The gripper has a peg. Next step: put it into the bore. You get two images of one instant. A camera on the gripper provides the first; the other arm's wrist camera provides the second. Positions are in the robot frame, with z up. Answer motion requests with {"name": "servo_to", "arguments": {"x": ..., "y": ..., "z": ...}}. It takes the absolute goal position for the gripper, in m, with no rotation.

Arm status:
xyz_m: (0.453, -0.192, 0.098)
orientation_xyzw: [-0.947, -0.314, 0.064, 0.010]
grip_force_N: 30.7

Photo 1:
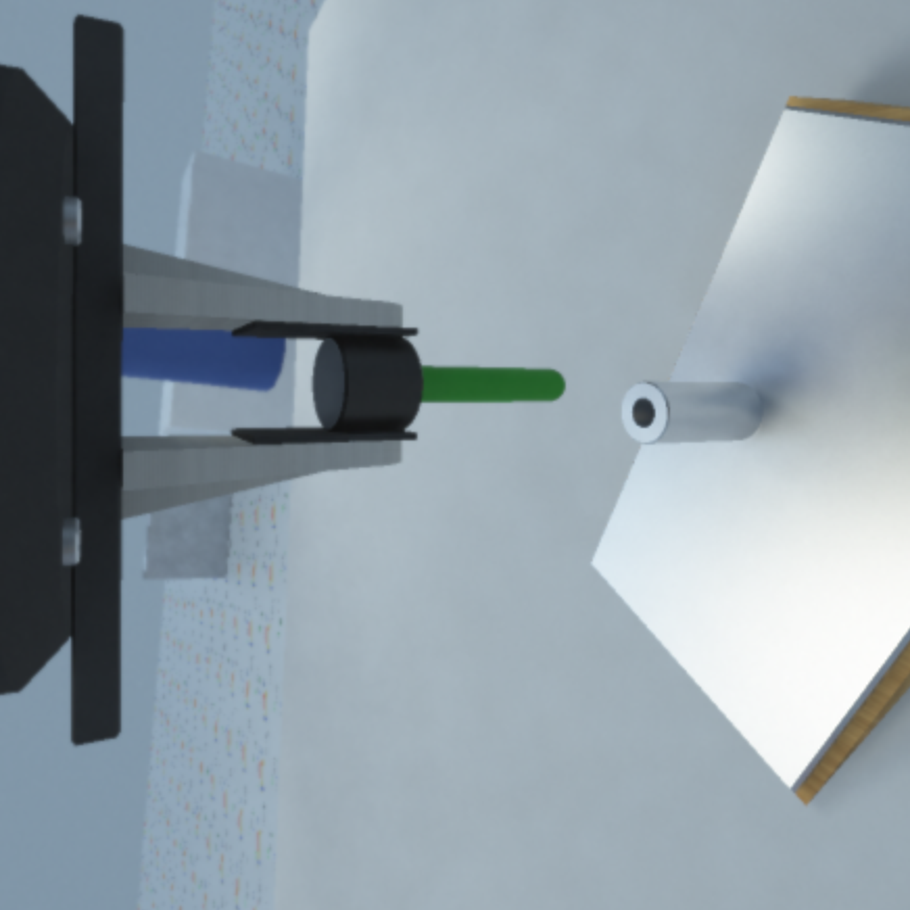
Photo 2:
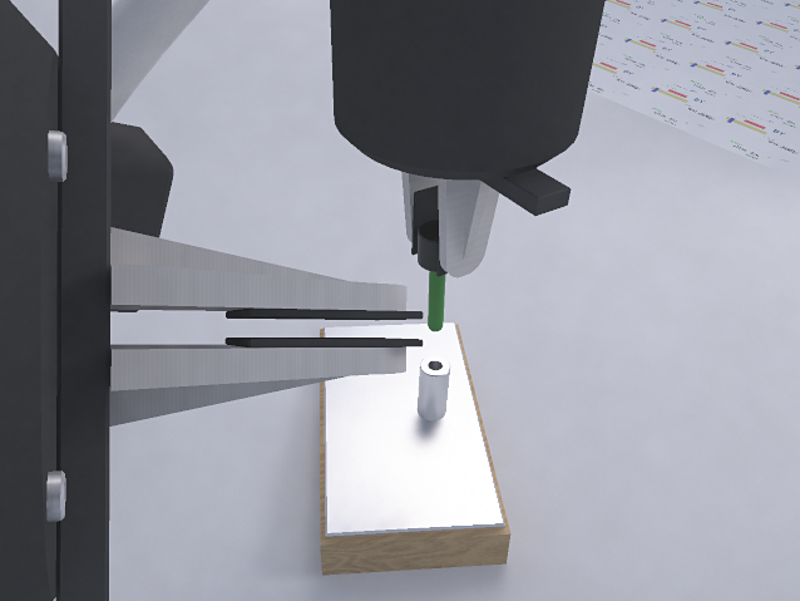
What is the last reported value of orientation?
[-0.947, -0.314, 0.064, 0.010]
